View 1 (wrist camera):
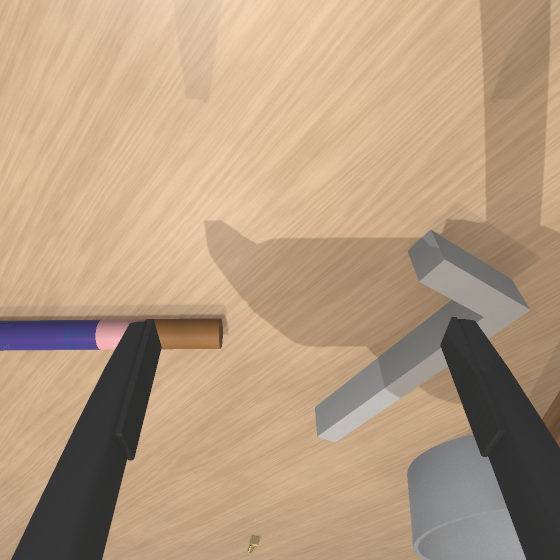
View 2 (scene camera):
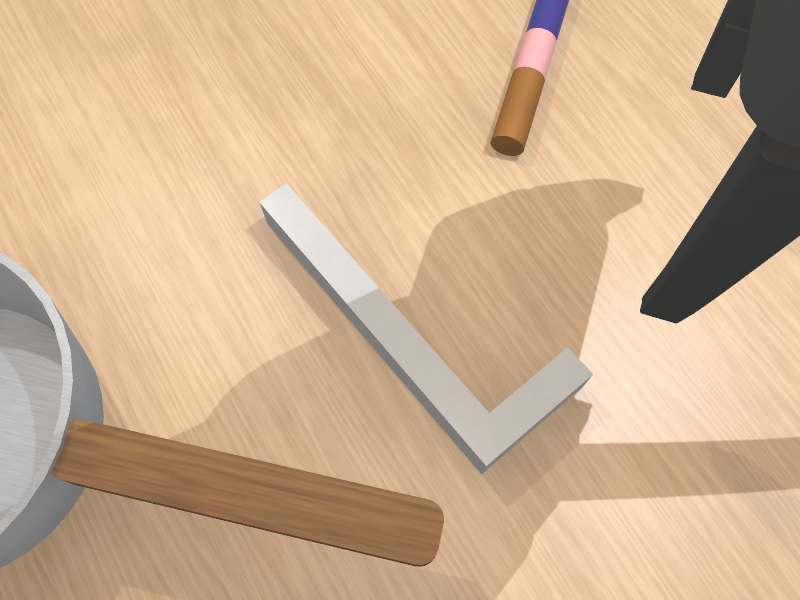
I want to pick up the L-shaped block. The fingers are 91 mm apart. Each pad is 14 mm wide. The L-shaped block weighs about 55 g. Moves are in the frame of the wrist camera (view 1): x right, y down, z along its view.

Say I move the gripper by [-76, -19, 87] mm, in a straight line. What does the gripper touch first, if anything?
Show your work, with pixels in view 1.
Path of the gripper's tip: [302, 331] to [147, 274]
Height above the table: 70 mm to -8 mm
After 105 mm, a finger hits the table at [252, 287].
Answer: The table
